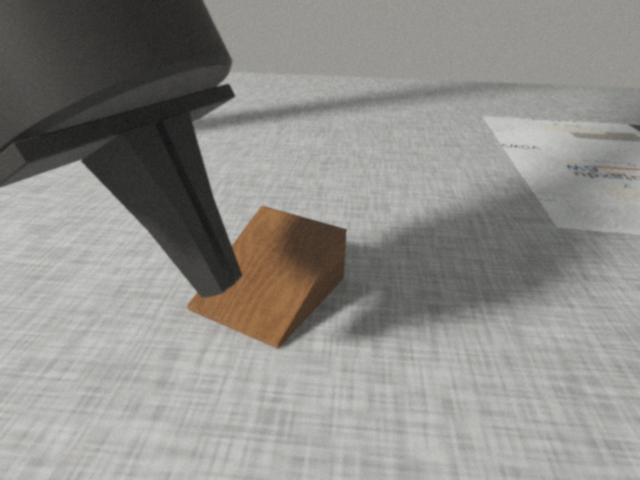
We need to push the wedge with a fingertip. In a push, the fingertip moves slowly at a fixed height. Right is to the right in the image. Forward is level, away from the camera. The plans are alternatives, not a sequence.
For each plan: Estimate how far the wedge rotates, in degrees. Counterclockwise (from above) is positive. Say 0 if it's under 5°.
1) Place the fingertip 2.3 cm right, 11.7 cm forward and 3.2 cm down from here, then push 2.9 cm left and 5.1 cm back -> 42
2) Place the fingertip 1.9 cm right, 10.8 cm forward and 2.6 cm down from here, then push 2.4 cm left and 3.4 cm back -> 33
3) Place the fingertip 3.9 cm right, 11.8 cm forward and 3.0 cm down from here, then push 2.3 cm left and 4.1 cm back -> 17
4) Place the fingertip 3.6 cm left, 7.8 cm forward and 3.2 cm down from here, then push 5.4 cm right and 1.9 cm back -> 0
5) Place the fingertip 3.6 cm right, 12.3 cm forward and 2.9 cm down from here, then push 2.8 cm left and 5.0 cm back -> 24
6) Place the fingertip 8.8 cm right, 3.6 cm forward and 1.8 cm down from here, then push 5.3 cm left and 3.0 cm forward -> 24
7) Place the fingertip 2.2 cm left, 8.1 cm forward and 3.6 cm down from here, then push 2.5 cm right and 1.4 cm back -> 0
